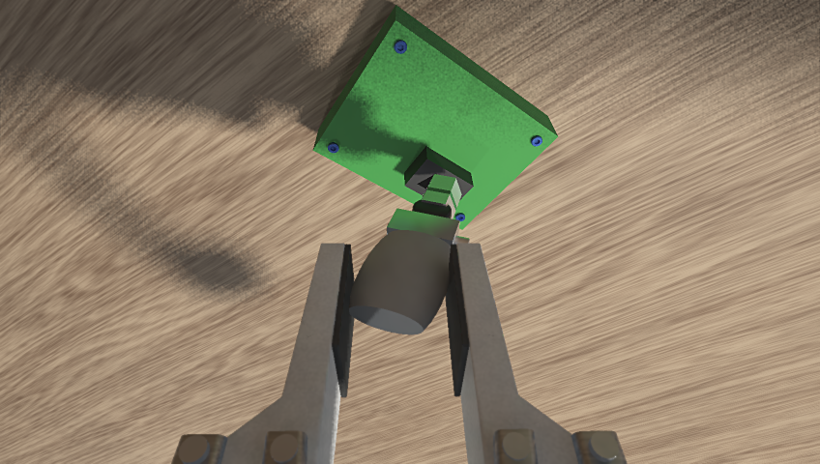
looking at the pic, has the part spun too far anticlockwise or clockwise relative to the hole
anticlockwise
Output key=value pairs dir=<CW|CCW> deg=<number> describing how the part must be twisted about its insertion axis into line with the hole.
dir=CW deg=34
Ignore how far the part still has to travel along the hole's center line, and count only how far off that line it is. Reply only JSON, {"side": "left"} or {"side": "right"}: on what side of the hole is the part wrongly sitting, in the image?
{"side": "right"}
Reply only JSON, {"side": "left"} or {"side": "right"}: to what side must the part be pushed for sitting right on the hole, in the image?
{"side": "left"}
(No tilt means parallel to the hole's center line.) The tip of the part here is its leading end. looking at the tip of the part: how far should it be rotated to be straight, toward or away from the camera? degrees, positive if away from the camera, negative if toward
-4°
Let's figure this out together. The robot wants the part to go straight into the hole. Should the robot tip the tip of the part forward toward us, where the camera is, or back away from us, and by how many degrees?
Forward toward us, 4 degrees.
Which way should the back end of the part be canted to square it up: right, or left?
It should be canted right.
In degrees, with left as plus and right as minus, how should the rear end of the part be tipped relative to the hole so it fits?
-18°
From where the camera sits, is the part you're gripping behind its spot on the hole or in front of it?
In front
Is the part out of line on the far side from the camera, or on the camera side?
On the camera side, 7 mm.
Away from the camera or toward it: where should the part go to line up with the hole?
Away from it
